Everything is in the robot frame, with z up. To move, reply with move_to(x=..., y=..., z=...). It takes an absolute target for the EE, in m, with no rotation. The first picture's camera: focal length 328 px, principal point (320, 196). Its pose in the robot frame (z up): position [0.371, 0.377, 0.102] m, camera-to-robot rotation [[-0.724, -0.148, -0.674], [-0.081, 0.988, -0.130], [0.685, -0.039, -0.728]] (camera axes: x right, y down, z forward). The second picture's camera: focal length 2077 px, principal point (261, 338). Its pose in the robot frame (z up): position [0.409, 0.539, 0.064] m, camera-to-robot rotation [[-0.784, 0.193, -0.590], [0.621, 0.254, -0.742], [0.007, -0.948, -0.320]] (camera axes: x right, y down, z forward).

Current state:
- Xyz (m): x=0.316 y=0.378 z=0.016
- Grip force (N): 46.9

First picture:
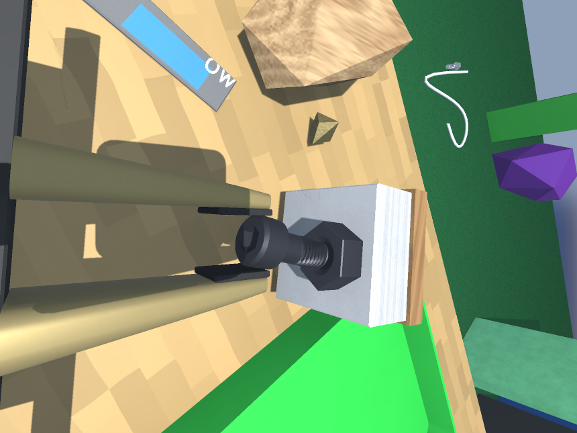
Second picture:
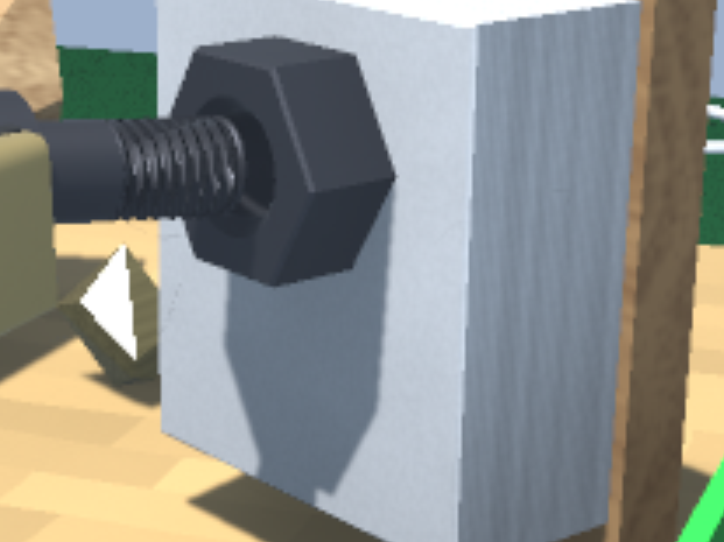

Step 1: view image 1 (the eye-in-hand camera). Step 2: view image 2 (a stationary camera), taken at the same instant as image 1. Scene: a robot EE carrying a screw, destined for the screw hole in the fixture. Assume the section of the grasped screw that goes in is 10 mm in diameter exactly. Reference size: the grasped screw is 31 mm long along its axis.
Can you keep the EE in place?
move_to(x=0.316, y=0.378, z=0.016)
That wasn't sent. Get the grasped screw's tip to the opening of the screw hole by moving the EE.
move_to(x=0.315, y=0.378, z=0.016)
